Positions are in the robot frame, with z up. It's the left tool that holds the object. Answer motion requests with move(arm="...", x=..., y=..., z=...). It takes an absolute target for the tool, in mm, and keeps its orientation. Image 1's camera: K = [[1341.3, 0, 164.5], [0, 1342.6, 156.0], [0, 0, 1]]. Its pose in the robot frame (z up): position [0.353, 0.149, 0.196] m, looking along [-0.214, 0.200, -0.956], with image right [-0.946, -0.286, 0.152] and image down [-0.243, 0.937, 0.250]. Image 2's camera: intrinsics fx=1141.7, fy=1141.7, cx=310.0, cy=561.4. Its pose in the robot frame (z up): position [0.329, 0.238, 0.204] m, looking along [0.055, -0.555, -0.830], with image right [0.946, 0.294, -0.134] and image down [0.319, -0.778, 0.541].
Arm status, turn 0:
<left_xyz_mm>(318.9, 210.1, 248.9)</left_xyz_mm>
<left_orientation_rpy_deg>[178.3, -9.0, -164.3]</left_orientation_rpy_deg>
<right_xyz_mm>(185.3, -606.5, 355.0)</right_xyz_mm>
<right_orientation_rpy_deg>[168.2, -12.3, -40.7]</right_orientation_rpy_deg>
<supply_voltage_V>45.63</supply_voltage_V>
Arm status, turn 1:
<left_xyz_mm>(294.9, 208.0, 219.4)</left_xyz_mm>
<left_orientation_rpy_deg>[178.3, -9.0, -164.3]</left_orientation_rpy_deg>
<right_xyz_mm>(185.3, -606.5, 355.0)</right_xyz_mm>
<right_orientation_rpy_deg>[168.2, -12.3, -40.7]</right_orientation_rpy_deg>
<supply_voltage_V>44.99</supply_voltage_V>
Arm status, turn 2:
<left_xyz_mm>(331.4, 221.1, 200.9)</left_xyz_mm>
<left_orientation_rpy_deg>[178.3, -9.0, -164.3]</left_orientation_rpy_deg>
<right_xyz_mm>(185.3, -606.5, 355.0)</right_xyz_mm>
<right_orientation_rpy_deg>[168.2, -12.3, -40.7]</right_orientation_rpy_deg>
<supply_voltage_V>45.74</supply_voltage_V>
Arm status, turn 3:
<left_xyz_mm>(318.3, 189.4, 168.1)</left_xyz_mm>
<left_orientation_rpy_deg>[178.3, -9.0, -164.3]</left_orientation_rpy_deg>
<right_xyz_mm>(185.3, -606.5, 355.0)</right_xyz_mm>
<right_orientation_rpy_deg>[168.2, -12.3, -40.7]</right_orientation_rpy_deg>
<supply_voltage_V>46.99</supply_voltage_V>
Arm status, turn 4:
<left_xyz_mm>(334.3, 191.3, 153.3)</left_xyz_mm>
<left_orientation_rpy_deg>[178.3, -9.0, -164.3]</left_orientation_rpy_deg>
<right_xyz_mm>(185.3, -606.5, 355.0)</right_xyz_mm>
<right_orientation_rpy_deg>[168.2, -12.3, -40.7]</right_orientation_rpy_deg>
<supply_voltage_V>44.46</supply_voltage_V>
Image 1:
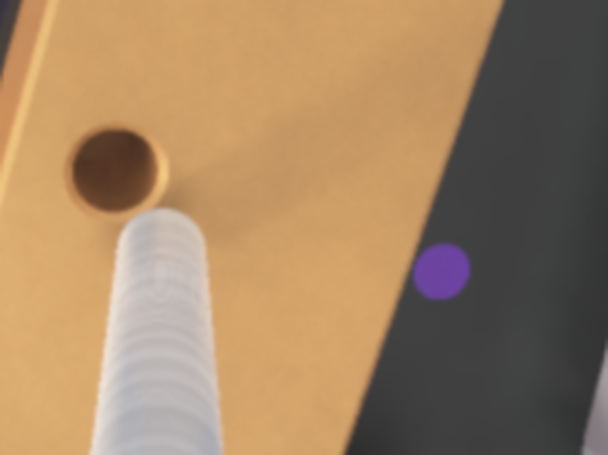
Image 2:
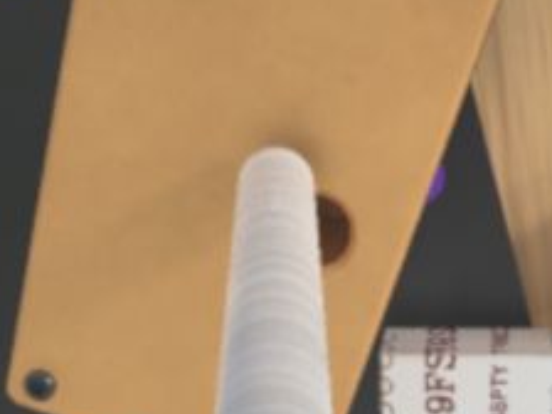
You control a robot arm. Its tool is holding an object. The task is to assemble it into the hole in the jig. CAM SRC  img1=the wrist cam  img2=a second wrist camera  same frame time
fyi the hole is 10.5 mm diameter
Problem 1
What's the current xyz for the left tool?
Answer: (334.3, 191.3, 153.3)

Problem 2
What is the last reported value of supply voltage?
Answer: 44.46 V
